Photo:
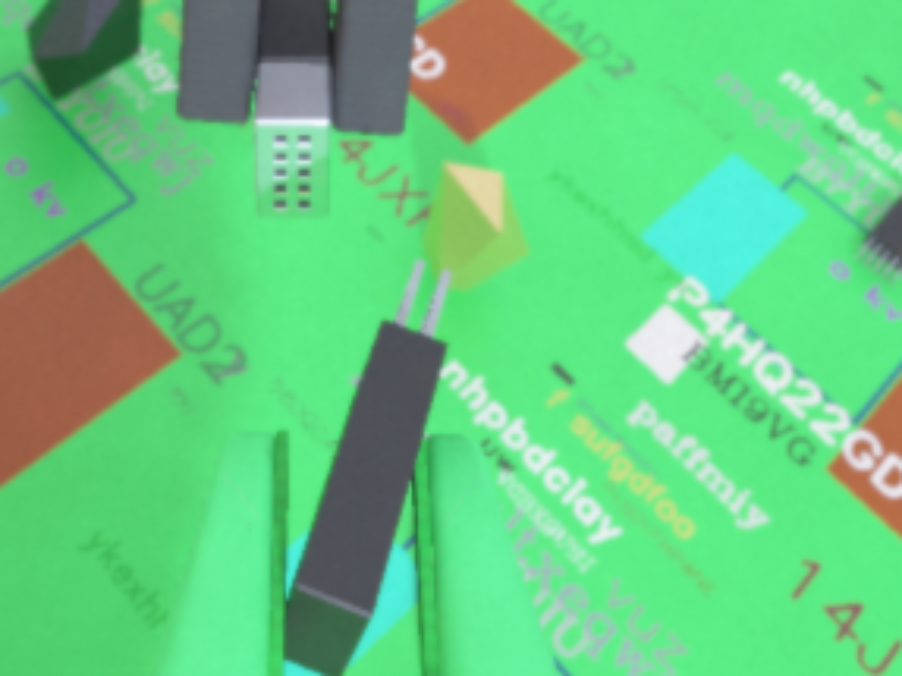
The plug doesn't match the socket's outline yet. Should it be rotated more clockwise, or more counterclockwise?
It should be rotated more counterclockwise.
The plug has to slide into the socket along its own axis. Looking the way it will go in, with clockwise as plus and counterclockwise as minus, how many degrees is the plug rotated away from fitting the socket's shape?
+10°
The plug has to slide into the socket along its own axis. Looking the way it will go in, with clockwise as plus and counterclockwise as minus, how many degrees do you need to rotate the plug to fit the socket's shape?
-10°
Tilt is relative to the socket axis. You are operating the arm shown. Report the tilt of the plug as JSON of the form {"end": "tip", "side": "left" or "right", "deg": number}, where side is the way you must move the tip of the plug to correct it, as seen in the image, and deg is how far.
{"end": "tip", "side": "left", "deg": 17}
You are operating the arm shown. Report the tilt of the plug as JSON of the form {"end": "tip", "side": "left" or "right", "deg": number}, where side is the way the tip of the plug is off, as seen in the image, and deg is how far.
{"end": "tip", "side": "right", "deg": 17}
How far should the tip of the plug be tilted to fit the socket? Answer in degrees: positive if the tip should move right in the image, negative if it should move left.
-17°
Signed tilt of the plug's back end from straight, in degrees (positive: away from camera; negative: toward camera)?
+2°
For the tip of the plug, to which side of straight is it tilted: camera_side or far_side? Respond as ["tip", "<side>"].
["tip", "camera_side"]
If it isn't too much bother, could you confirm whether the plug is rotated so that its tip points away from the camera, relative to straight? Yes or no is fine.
No
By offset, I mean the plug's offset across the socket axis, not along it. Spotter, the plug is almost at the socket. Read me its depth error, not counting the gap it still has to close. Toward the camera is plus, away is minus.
+6.1 mm
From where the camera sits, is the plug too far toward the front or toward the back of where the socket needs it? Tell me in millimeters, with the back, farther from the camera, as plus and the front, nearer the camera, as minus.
-6.1 mm
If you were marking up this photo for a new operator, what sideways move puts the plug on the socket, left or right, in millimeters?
Left, 12.7 mm
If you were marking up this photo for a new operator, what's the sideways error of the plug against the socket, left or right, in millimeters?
Right, 12.7 mm
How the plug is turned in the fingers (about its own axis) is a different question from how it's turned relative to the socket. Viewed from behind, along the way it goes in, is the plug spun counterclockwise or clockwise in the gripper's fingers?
clockwise
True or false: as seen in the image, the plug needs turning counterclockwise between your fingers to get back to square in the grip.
True
